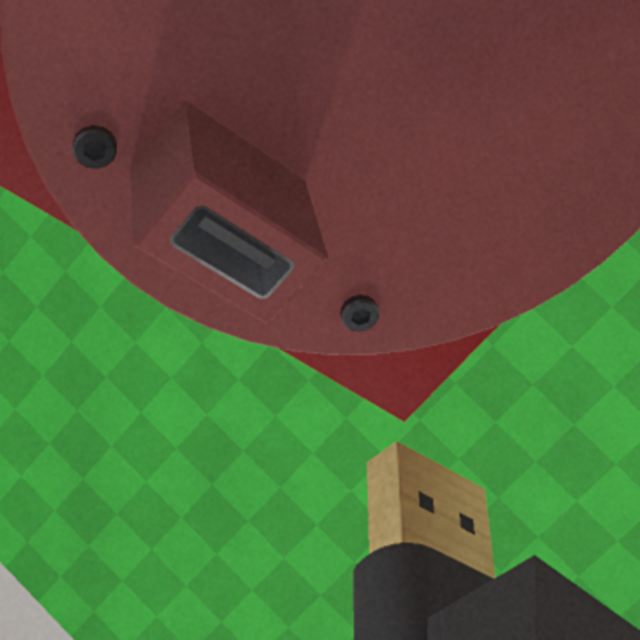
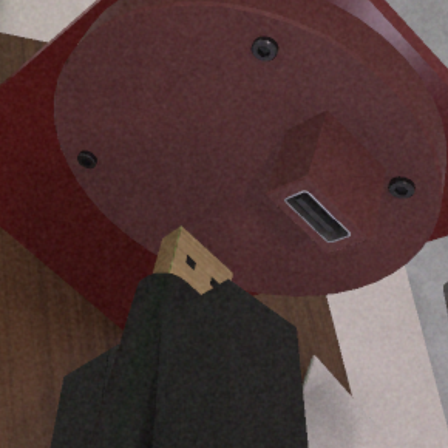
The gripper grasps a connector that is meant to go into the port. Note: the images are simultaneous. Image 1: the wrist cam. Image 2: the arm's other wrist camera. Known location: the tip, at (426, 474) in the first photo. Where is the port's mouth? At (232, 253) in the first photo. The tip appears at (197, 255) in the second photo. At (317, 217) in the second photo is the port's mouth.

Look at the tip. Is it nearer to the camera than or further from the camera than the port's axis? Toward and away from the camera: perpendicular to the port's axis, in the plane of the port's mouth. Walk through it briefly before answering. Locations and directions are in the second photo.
The second photo: tip at (197, 255), port at (317, 217)
The first photo: tip at (426, 474), port at (232, 253)
Let g be the gap along the axis, d the offset away from the second photo's camera, and s the offset to the right in the second photo
s ≈ -17.1 mm
In the second photo it looks 11.3 mm out along the axis: 0.76 g + 0.65 d + 0.05 s = 11.3
In the first photo it looks 24.5 mm out along the axis: 0.51 g - 0.84 d - 0.15 s = 24.5
Solving: g = 25.2 mm, d = -10.8 mm
=> Nearer
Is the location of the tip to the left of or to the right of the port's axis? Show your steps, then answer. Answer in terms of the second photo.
Tip at (197, 255), port at (317, 217)
Gap along the axis ≈ 25.2 mm
Pushed straight in, it lands at (240, 150)
Its miss has a component of 94.5 px to the left
Scale that way ≈ 5.53 px/mm
Offset = 94.5 / 5.53 = 17.1 mm
=> Left
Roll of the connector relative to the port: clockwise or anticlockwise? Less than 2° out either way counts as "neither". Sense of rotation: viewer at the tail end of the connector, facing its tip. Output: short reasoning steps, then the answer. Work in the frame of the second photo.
Across its tip, its midline runs from (171, 231) to (223, 278)
Matched to the port, that would run from (171, 231) to (223, 279)
So it's rolled about 1° anticlockwise
=> neither
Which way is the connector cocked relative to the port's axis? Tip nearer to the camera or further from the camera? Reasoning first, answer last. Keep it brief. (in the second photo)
If it were straight, the connector would be seen about 55° from end-on
It's seen about 42° from end-on
Its tail end leans 55 - 42 = 13° nearer to the camera, so its tip points further from the camera
=> Further
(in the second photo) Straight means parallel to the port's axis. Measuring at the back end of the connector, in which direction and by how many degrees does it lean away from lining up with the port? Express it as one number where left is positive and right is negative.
-8°
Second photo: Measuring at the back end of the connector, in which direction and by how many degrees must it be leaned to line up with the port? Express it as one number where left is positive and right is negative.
+8°
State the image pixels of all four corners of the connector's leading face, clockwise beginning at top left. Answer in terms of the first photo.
(365, 461), (396, 438), (486, 487), (454, 508)
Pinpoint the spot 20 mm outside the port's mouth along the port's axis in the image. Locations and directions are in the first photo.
(251, 361)
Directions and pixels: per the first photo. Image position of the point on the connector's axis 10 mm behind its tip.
(433, 563)
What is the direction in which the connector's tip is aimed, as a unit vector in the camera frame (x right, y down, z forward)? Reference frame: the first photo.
[-0.03, -0.68, 0.73]
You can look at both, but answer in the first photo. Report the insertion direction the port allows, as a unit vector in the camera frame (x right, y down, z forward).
[-0.18, -0.51, 0.84]
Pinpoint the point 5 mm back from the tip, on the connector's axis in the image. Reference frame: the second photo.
(193, 276)
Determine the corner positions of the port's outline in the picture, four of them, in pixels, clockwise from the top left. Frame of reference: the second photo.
(285, 199), (305, 191), (350, 234), (328, 241)
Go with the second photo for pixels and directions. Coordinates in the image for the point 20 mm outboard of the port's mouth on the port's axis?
(294, 303)
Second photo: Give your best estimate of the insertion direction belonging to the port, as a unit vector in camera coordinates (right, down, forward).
[0.38, -0.62, 0.69]
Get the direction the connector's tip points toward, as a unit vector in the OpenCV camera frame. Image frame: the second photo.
[0.23, -0.48, 0.85]
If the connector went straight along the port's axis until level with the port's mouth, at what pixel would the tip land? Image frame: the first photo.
(377, 330)
